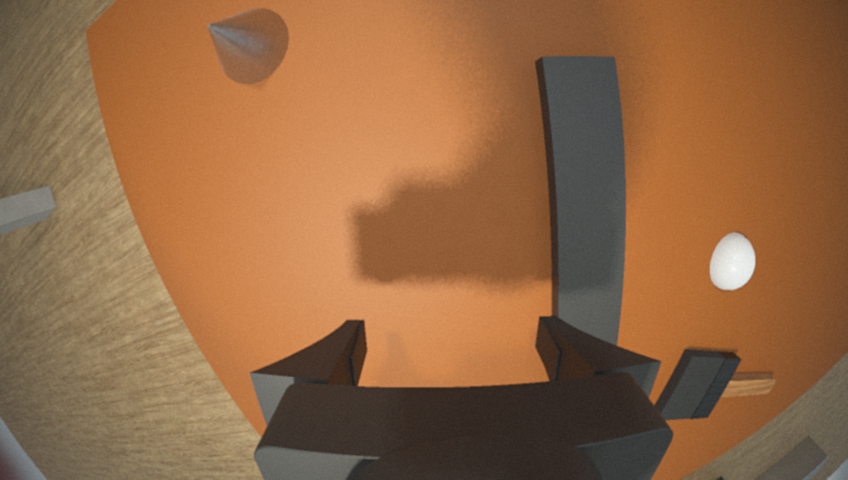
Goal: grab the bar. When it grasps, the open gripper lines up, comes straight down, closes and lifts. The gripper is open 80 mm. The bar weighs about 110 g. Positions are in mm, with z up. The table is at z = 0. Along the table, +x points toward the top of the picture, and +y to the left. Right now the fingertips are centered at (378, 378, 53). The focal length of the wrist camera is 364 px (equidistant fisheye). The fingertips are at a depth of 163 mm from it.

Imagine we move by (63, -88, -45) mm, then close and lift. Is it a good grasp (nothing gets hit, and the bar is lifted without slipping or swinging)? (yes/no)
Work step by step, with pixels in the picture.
Open fingertips: (537, 188) and (658, 192)
Their height above the table: 8 mm
Way in: clear.
The fingers overlap it by 6 mm from their tips.
Width at the pads: 44 mm
Once gripped, the pads press on it head-on.
Weight: about 110 g
Center of mass: (588, 237), 29 mm horizontally from the middle of where it's gripped
The pads can hold that.
Answer: yes
